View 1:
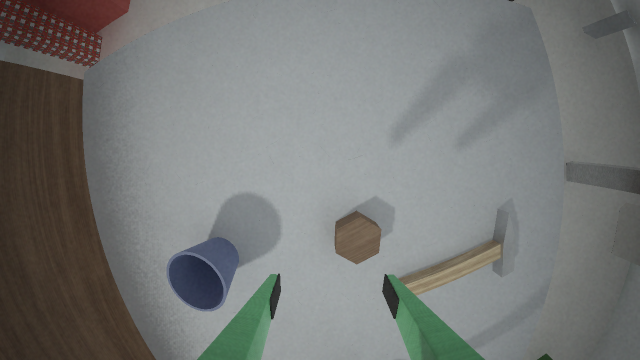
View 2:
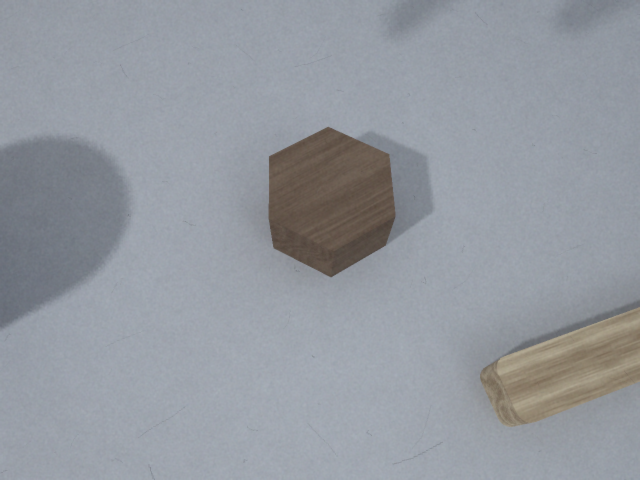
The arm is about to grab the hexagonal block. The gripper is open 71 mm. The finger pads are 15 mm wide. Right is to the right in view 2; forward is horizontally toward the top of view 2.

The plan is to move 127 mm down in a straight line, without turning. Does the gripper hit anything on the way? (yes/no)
yes
